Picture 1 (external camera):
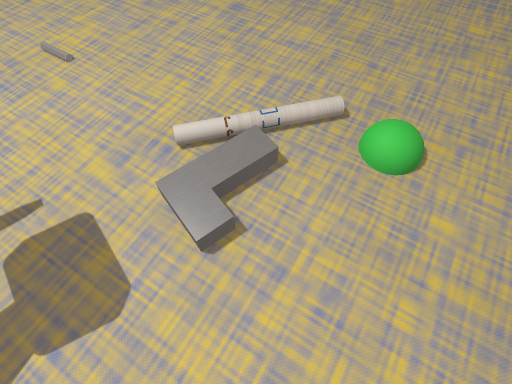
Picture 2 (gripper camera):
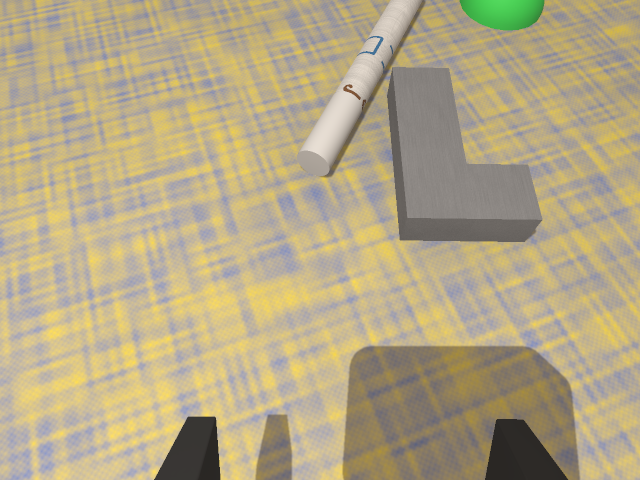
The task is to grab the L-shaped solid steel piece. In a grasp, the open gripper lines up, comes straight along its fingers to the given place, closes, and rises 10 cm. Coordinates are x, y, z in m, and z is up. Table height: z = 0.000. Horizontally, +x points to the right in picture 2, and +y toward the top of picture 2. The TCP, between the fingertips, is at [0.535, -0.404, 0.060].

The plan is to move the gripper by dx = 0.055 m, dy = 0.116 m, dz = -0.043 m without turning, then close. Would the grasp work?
Yes.

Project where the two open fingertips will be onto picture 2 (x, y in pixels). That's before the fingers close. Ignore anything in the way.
[392, 167] and [537, 170]

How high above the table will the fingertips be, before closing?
0.017 m
